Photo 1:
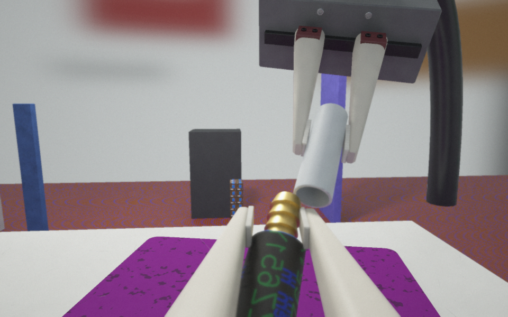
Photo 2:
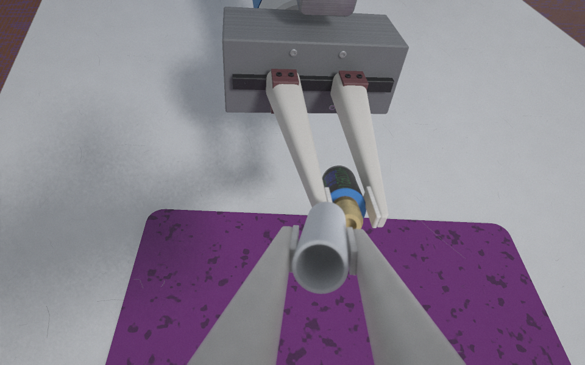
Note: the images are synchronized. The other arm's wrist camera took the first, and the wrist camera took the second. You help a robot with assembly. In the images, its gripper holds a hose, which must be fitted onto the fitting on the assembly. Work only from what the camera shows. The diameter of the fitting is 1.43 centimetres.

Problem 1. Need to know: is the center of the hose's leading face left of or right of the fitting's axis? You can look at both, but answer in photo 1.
right
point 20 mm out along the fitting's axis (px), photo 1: (294, 168)

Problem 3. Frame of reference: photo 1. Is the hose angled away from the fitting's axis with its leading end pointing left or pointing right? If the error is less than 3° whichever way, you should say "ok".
left

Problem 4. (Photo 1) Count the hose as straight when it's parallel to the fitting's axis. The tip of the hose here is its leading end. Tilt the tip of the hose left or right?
Right

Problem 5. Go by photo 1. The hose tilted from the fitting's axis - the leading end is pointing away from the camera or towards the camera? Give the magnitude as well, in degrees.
away, 5°

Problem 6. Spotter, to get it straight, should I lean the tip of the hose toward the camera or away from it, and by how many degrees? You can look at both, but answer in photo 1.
Toward the camera, 5°
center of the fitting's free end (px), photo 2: (348, 225)
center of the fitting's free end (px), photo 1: (287, 200)
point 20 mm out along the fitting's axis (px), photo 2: (353, 243)

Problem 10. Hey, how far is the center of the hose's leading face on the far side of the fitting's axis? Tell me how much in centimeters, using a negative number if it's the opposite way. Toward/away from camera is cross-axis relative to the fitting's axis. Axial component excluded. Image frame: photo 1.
-0.33

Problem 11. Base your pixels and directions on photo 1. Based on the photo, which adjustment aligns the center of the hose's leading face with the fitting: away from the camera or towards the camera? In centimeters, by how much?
away, 0.33 cm
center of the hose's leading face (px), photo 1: (312, 197)
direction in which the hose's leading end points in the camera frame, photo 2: [0.12, -0.16, 0.98]

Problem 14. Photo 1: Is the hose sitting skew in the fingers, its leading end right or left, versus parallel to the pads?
left
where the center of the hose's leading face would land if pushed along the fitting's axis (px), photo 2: (326, 218)
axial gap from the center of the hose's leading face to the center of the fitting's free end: 0.17 cm
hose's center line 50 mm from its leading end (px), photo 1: (330, 121)
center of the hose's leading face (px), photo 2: (326, 220)
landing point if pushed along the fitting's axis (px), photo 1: (311, 200)
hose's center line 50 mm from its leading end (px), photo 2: (320, 261)
